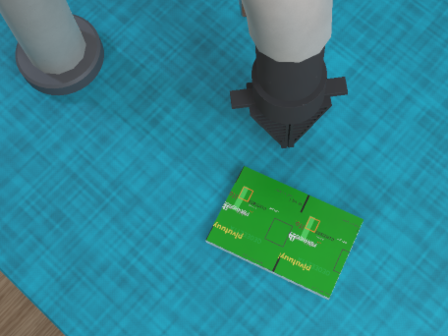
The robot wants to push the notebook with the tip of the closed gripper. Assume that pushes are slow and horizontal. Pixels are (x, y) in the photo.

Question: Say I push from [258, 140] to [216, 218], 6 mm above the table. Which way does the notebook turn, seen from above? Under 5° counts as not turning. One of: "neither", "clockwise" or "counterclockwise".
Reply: counterclockwise
